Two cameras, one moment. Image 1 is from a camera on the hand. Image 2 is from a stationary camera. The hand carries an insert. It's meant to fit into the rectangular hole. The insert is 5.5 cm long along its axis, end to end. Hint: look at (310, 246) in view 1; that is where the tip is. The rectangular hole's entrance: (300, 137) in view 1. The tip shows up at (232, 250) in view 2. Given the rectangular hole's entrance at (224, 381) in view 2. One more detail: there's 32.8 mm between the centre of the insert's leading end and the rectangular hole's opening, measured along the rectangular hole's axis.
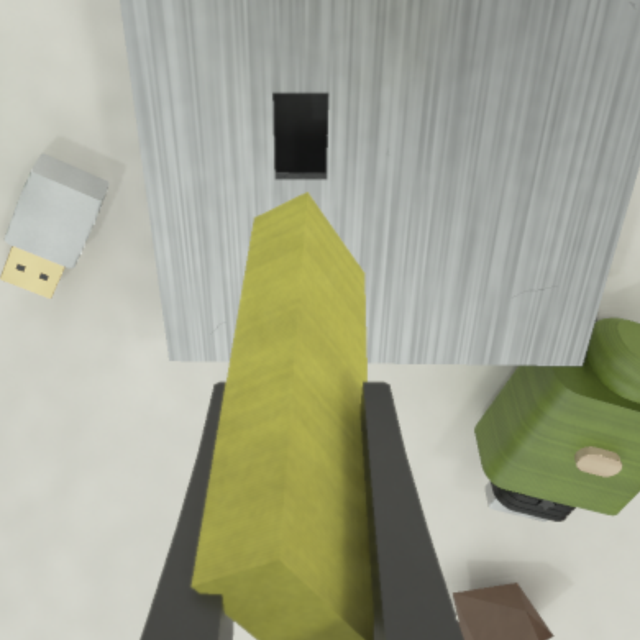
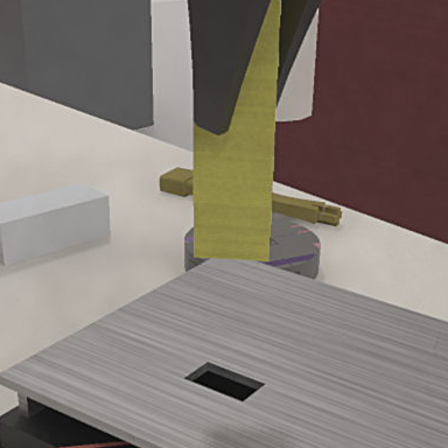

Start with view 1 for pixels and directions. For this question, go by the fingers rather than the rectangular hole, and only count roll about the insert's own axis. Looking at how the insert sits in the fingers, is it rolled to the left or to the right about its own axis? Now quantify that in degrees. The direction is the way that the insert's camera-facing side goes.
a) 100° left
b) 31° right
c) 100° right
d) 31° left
d

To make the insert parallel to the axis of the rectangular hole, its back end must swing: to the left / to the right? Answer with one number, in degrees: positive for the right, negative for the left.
2

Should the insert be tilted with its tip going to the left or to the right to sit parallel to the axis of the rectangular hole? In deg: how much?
2° left

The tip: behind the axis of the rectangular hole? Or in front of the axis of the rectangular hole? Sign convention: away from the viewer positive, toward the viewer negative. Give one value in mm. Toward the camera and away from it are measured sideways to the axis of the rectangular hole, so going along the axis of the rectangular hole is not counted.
0.0

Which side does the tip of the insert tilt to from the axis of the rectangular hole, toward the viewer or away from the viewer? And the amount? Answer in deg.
1° toward

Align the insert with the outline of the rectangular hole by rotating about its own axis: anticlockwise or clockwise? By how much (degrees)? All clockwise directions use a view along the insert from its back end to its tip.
31° clockwise

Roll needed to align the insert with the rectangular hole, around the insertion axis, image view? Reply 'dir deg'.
cw 31

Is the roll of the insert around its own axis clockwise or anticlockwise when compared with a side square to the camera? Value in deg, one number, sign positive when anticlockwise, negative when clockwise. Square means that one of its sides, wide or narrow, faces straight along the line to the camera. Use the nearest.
34
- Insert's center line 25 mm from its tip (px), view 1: (302, 373)
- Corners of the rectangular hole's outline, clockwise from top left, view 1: (272, 92), (328, 93), (327, 179), (274, 179)
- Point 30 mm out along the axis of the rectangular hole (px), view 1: (297, 234)
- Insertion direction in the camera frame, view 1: [0.02, -0.59, 0.80]
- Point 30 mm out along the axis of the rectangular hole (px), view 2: (226, 264)
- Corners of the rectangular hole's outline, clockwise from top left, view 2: (183, 378), (207, 361), (265, 383), (242, 402)
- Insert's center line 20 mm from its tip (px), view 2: (234, 163)
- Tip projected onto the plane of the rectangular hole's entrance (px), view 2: (229, 377)
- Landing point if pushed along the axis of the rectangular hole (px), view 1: (312, 138)
